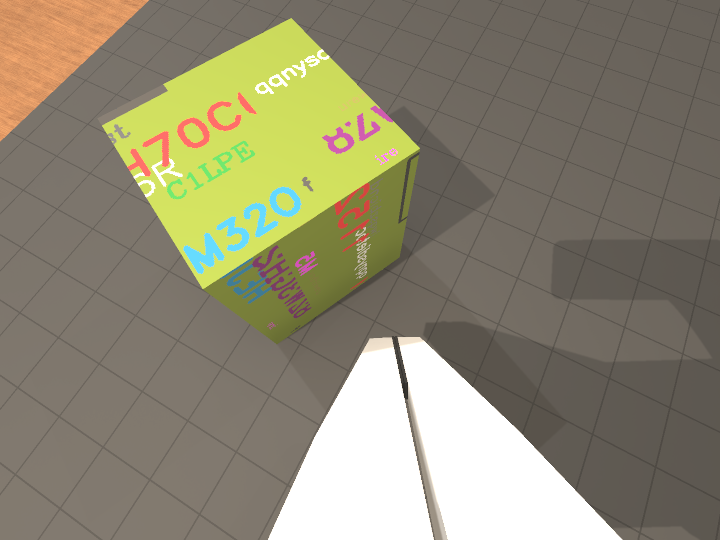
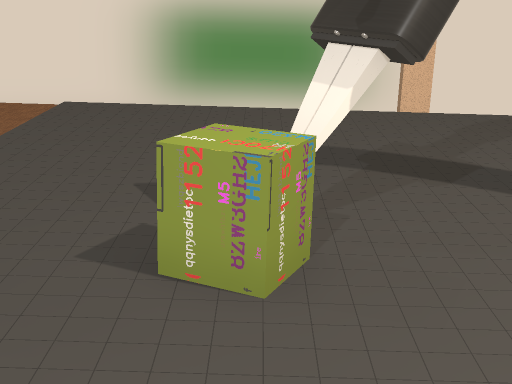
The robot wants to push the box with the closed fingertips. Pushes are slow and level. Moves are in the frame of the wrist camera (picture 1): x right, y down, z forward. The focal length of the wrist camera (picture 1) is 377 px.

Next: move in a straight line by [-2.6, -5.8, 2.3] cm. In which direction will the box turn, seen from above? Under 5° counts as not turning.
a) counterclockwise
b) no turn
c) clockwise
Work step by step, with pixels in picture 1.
The push goes from [394, 343] to [329, 197].
In picture 1, it goes mostly up.
The center of mass is at [283, 203].
The push's line passes right of the center of mass.
Pushing up, right of the center of mass, turns it counterclockwise.
Answer: a

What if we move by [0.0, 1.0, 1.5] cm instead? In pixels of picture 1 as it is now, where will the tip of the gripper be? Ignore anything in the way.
[391, 359]

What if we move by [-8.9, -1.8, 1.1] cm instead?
[168, 291]

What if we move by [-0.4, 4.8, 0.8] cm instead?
[383, 463]

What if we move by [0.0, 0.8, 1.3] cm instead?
[391, 356]
